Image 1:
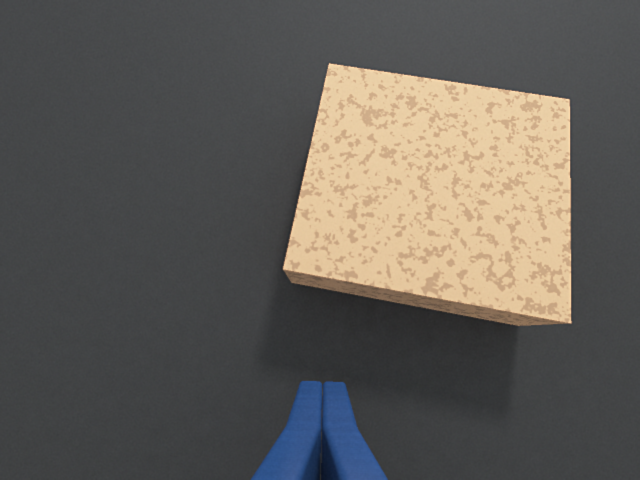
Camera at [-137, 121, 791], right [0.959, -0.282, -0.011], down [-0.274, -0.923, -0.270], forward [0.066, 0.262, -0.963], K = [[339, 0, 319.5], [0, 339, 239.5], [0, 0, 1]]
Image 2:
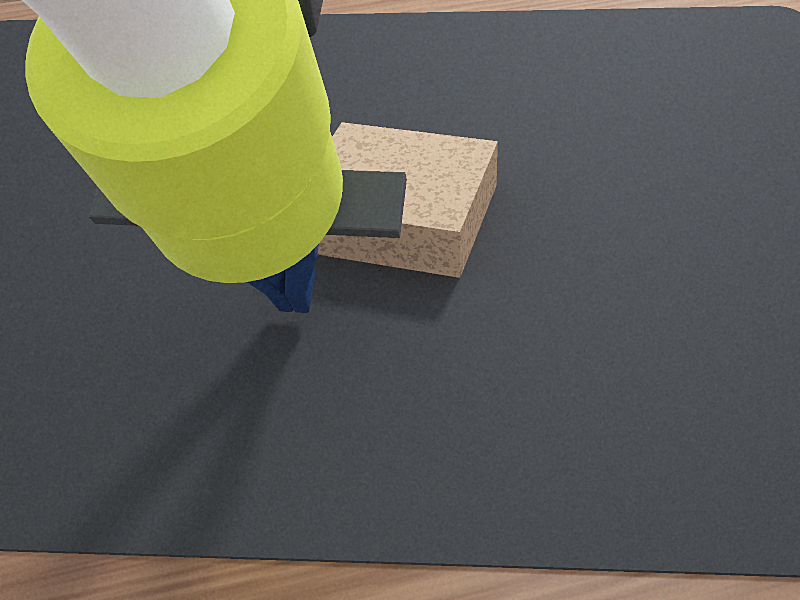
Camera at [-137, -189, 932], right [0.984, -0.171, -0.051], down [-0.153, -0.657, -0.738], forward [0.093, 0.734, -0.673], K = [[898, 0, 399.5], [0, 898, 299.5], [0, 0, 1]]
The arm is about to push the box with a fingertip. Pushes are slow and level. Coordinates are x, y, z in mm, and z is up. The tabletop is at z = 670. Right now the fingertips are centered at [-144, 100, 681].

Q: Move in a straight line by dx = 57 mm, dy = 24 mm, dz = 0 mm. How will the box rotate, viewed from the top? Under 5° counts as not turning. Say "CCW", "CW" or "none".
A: CCW
